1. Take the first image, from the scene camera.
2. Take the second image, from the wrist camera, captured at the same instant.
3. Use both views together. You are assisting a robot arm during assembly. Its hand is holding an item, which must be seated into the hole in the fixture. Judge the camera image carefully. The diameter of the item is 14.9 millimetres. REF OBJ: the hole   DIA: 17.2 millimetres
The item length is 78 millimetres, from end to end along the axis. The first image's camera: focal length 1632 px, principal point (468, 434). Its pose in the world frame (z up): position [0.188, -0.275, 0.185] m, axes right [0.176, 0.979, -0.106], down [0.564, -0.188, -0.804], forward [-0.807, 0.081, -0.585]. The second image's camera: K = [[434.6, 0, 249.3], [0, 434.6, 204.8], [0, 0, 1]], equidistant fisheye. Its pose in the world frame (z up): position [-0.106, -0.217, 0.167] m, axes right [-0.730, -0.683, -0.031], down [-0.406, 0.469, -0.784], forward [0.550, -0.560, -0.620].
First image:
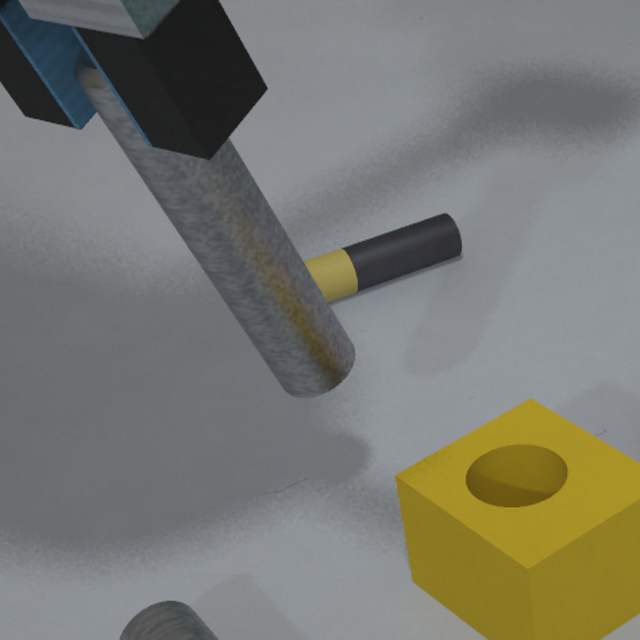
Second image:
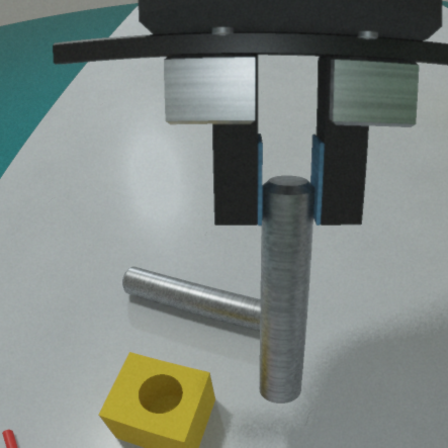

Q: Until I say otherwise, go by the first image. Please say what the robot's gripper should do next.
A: Swing the item's top 15° right and 14° away from the camera, pivoting on its tip. Move the item 30.8 mm right and 32.2 mm toward the camera. Then slide it straight in.
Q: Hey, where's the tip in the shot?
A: (321, 371)
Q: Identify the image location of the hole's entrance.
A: (516, 475)
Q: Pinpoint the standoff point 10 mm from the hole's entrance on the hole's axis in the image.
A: (511, 426)
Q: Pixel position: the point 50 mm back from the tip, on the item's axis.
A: (197, 176)
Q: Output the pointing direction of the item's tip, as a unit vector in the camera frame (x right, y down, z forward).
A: [0.32, 0.59, 0.74]
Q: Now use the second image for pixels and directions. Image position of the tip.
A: (279, 393)
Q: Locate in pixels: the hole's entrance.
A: (160, 393)
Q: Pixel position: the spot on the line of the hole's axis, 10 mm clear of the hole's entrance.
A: (155, 381)
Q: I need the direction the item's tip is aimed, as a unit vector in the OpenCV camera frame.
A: [0.00, 0.95, 0.32]
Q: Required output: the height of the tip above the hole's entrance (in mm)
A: 5.4 mm
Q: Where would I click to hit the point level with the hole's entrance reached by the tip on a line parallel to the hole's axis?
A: (279, 399)
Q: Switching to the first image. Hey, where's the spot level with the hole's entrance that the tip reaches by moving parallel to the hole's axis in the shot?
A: (326, 396)
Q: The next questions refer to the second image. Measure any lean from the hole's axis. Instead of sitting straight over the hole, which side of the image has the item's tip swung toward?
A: Left
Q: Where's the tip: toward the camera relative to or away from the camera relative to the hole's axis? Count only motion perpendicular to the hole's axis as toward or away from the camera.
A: toward
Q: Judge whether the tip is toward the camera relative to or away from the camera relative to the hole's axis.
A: toward
